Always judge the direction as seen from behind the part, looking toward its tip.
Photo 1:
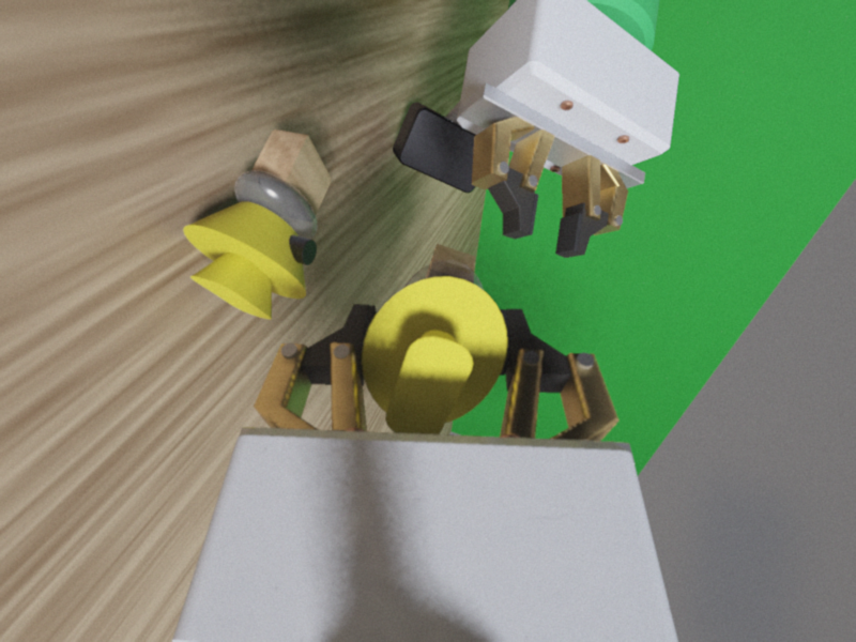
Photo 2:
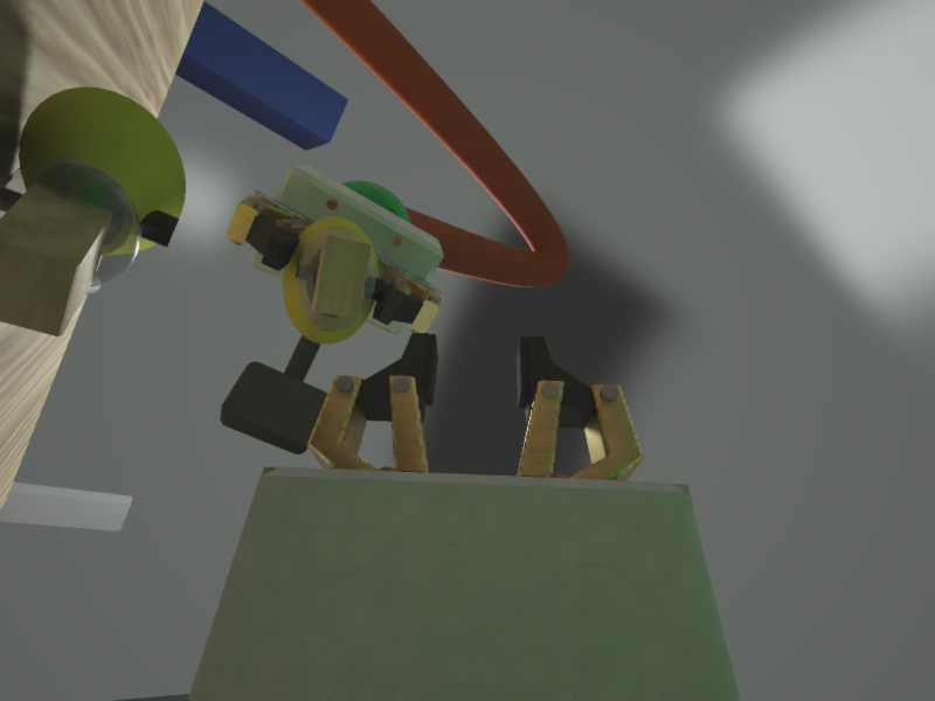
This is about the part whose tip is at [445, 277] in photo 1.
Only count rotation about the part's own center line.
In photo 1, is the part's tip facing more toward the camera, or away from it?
away
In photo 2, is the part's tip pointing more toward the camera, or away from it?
toward
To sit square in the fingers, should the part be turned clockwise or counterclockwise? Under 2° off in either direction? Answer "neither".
counterclockwise
